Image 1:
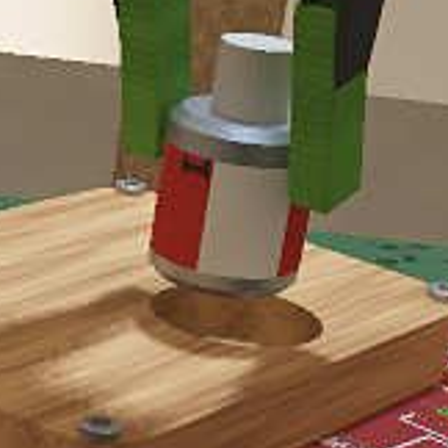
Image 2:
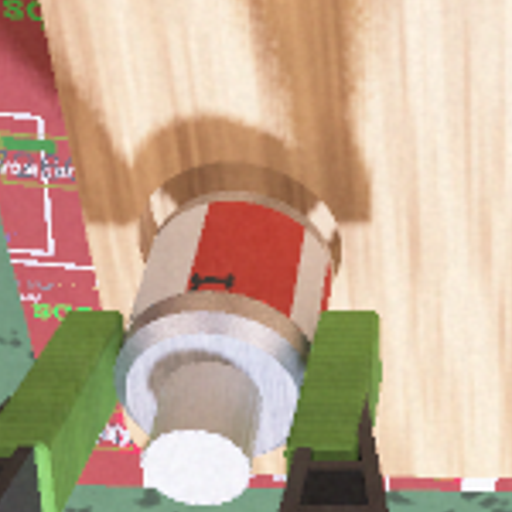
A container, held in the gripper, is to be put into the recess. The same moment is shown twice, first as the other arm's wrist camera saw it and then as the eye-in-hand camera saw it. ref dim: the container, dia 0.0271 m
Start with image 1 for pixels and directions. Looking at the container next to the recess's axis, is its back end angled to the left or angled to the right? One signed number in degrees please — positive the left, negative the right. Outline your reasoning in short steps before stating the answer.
Leading end at (220, 276)
30 mm back along its center line: (248, 111)
If it were straight, that would be at (248, 111)
The difference has a component of 0.0 px to the right
At about 5.81 px/mm, that's 0.0 / 5.81 = 0.0 mm
Its back end leans asin(0.0 / 30) = 0° that way
Answer: 0

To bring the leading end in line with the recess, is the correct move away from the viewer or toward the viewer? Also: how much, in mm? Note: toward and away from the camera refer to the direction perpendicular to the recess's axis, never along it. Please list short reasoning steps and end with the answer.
Image 1: leading end at (220, 276), recess at (236, 314)
Image 2: leading end at (244, 255), recess at (239, 245)
Let g be the gap along the axis, d the offset away from image 1's camera, and s the offset to the right in image 1
s ≈ -4.0 mm
In image 1 it looks 6.3 mm out along the axis: 0.95 g + 0.32 d = 6.3
In image 2 it looks 1.0 mm across the axis (right is positive): 0.73 d - 0.68 s = 1.0
Solving: g = 7.4 mm, d = -2.4 mm
Answer: away, 2.4 mm

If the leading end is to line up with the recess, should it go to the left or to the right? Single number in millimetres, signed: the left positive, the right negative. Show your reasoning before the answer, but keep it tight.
Leading end at (220, 276), recess at (236, 314)
Gap along the axis ≈ 7.5 mm
Pushed straight in, it lands at (213, 315)
Its miss has a component of 21.9 px to the left
Scale that way ≈ 5.49 px/mm
Offset = 21.9 / 5.49 = 4.0 mm
Answer: -4.0

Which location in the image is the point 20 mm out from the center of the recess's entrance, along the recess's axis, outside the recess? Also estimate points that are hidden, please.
(254, 209)

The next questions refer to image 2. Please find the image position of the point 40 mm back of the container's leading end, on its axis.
(199, 456)

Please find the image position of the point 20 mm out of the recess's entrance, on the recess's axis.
(219, 332)

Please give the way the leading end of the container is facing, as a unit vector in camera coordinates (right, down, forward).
[0.06, -0.54, 0.84]

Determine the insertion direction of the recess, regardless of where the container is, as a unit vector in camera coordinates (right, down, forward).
[0.06, -0.54, 0.84]

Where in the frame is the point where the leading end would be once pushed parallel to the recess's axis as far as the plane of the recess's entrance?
(251, 225)

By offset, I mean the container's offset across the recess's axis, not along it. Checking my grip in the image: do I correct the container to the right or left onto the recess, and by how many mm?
Left, 1.0 mm

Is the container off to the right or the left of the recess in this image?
The right
